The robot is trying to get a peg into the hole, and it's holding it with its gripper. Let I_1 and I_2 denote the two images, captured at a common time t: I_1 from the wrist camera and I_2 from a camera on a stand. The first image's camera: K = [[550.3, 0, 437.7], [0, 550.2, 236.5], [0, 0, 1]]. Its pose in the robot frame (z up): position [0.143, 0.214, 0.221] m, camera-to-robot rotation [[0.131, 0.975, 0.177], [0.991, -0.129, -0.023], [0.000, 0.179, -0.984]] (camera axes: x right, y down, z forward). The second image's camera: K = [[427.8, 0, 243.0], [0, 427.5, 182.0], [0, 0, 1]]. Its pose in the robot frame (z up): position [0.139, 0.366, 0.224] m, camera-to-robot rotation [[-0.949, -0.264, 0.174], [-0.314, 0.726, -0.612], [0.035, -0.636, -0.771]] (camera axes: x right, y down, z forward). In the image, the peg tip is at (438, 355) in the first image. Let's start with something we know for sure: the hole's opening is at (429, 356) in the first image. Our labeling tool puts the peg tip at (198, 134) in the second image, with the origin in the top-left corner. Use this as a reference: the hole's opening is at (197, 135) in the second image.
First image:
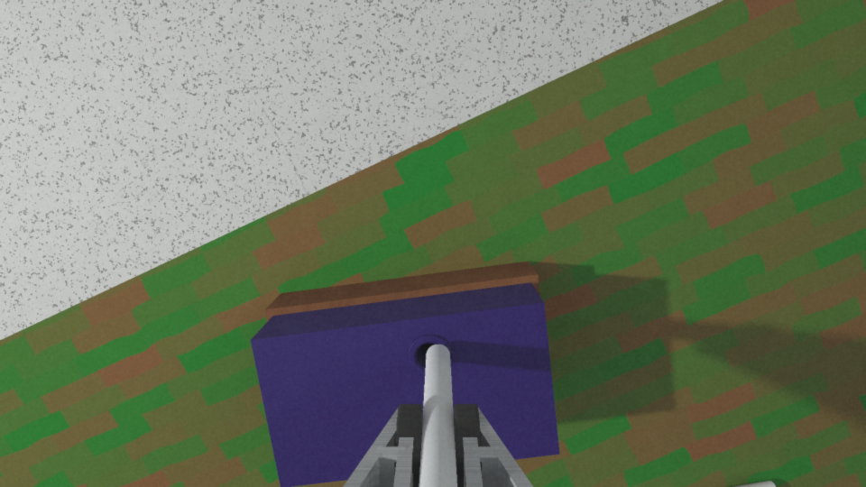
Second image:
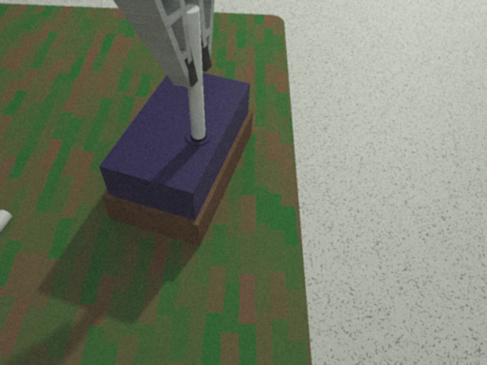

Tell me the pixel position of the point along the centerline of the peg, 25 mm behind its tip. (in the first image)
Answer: (438, 390)
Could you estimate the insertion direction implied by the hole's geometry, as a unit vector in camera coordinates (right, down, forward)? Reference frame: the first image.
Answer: [0.00, -0.18, 0.98]
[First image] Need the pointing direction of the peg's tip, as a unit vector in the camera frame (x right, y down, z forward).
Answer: [0.00, -0.18, 0.98]
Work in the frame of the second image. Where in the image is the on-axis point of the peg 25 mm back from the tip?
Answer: (196, 100)
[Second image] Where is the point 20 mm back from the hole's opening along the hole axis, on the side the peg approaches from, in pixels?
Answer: (196, 109)
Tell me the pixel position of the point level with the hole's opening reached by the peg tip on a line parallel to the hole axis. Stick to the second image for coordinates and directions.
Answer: (198, 139)
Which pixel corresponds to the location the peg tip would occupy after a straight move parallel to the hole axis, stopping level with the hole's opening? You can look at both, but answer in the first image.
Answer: (438, 350)
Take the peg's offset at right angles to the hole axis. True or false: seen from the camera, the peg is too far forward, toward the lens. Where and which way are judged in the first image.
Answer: True
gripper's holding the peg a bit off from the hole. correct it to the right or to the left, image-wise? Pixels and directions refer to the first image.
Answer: to the left
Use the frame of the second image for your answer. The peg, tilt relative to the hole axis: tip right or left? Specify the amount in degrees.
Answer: 0.0°
